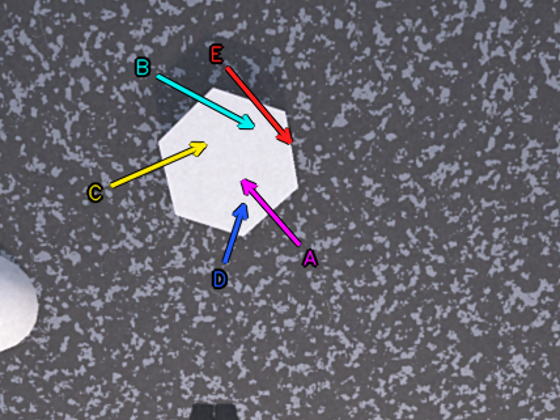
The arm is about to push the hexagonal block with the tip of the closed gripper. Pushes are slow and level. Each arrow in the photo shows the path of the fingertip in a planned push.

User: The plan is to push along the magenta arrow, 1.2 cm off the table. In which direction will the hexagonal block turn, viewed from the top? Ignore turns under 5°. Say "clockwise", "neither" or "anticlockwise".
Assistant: neither
